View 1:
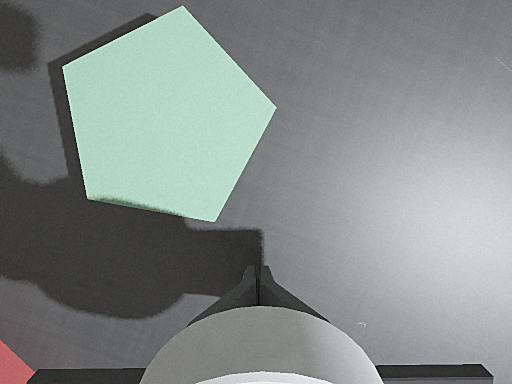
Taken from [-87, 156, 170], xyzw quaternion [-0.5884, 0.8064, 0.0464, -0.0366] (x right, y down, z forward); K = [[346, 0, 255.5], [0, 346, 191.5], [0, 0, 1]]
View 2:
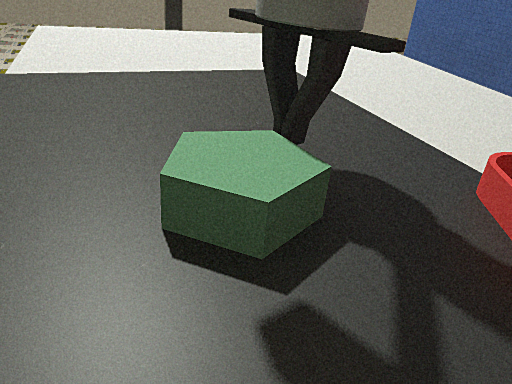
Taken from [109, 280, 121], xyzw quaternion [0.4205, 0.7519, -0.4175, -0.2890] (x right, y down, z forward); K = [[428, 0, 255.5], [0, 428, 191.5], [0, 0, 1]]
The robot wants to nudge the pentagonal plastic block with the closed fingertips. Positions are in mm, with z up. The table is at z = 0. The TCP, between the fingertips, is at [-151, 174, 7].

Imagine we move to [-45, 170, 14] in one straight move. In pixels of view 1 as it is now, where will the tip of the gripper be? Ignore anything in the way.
[193, 68]

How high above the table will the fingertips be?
14 mm

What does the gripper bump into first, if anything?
The pentagonal plastic block

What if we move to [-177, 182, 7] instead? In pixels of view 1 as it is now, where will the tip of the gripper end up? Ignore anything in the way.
[259, 340]

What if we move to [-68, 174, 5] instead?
[204, 125]

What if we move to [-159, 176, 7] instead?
[259, 303]
